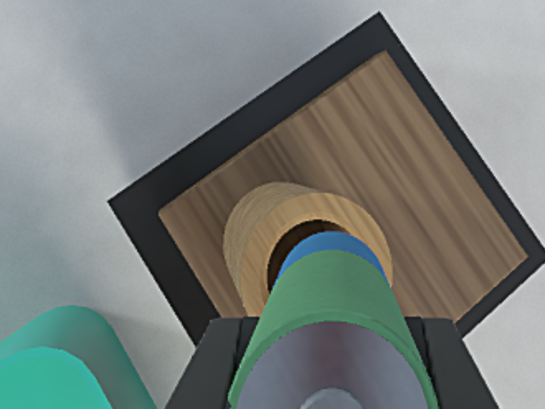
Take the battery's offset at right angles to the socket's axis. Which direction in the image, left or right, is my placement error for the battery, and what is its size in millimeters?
Left, 1 mm
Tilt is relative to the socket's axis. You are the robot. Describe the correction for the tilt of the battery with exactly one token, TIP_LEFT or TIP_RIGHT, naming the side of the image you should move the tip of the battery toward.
TIP_LEFT
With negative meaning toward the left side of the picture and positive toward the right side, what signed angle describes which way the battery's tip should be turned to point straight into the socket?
-11°
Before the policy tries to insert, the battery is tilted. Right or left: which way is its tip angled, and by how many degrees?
Right, 11 degrees
